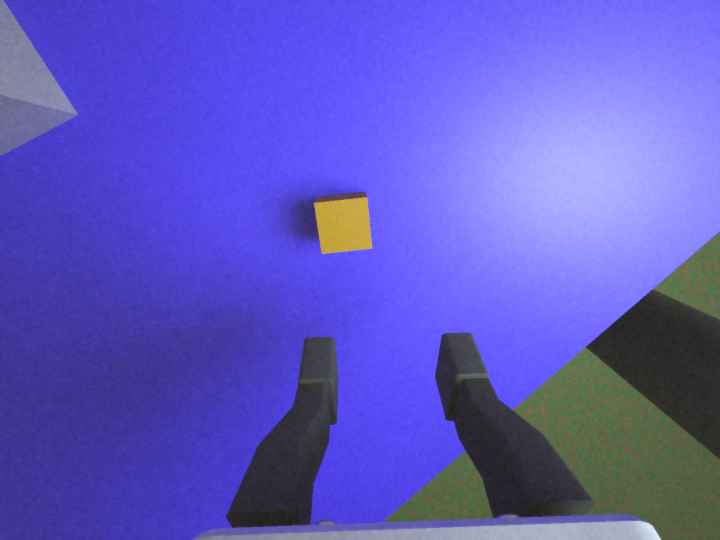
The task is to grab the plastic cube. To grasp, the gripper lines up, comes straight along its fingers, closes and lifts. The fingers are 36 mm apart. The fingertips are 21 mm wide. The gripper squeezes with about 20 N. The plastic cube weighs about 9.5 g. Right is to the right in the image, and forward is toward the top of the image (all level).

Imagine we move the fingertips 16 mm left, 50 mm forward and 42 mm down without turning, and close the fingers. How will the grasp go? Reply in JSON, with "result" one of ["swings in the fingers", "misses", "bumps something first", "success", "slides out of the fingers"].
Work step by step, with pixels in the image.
Open fingertips: (301, 202) and (386, 199)
Their height above the table: 17 mm
Way in: clear.
The fingers overlap it by 8 mm from their tips.
Width at the pads: 22 mm
Once gripped, the pads press on it head-on.
Weight: about 9.5 g
Center of mass: (344, 221)
The pads can hold that.
Answer: {"result": "success"}
